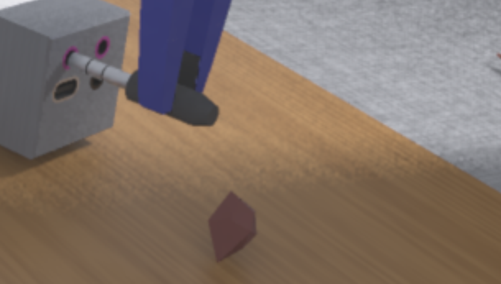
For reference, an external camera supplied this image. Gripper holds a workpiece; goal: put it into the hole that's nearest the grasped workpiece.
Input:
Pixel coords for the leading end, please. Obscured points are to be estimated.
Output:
(71, 59)
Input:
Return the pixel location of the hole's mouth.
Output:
(70, 57)
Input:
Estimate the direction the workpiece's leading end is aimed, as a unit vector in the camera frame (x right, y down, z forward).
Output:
[-0.77, -0.28, 0.58]
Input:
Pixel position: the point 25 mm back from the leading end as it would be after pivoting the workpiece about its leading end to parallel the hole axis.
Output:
(122, 80)
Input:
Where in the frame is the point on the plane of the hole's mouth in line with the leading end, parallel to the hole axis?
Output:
(68, 58)
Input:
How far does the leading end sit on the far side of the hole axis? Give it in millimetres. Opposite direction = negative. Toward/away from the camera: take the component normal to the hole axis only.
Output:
-0.7
